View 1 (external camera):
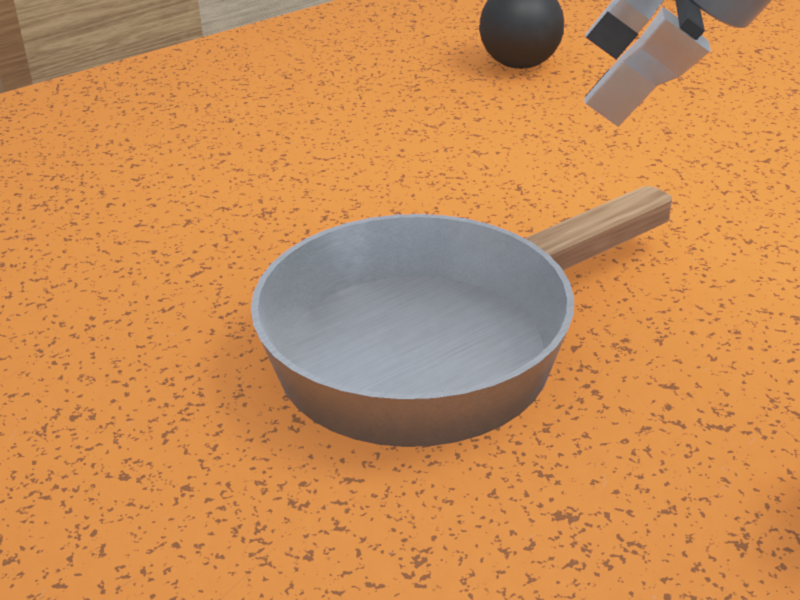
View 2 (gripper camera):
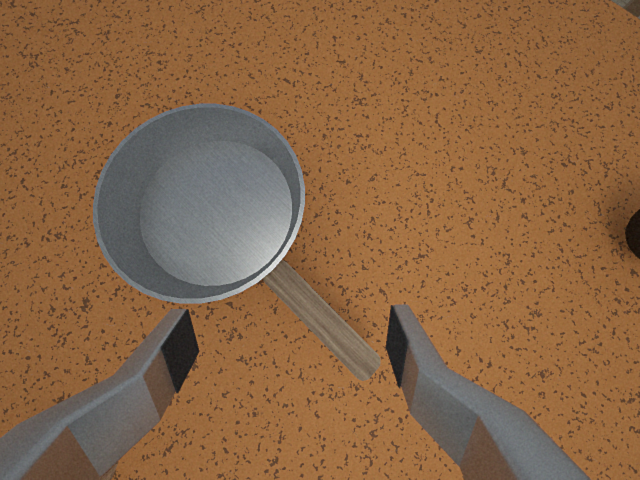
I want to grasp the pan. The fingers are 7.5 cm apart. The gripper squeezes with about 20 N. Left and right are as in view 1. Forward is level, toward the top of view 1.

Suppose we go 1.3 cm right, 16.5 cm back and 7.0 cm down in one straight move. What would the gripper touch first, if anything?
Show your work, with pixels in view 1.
Path of the gripper's tip: (601, 77) to (675, 389)
Height above the table: 12.5 cm to 5.5 cm
Nothing is in the way.
Answer: Nothing
